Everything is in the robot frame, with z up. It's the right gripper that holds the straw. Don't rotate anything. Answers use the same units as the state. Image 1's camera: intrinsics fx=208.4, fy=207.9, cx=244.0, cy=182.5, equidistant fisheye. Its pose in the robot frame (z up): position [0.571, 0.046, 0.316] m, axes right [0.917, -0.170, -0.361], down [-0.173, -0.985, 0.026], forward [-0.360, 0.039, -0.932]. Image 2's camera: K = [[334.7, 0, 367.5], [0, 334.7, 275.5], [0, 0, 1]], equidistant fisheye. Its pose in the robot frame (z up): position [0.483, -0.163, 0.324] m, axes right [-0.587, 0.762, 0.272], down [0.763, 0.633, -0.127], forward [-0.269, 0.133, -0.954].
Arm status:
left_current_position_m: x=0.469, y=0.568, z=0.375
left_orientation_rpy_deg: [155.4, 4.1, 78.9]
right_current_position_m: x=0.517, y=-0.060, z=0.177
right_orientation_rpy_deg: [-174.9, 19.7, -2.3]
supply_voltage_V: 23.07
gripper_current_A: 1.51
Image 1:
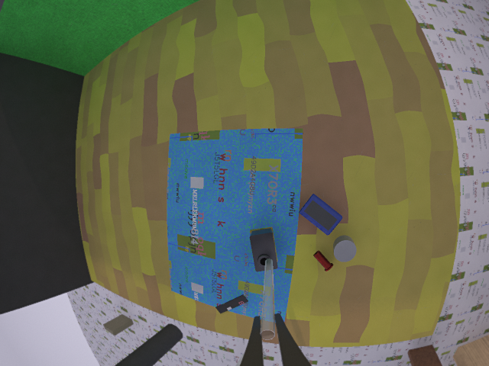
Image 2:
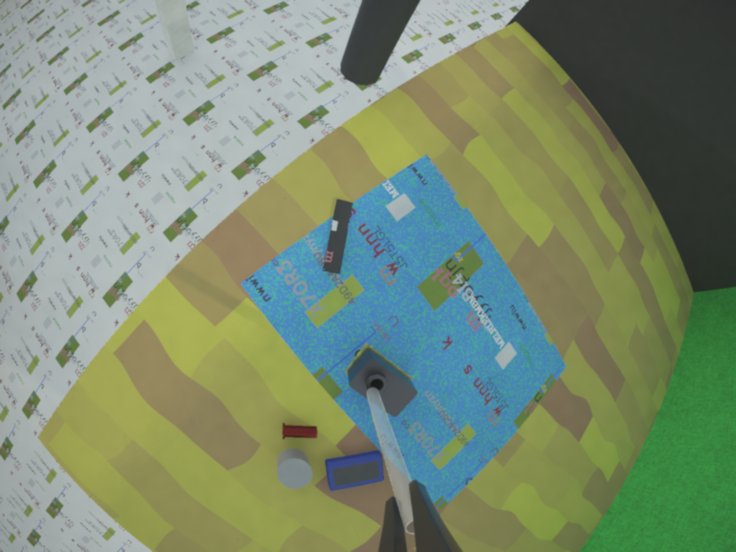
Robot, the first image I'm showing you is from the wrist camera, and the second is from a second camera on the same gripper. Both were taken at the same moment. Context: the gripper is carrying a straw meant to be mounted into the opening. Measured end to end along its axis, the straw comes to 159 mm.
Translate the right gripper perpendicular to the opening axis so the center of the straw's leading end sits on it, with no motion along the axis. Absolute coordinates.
x=0.510, y=-0.060, z=0.179
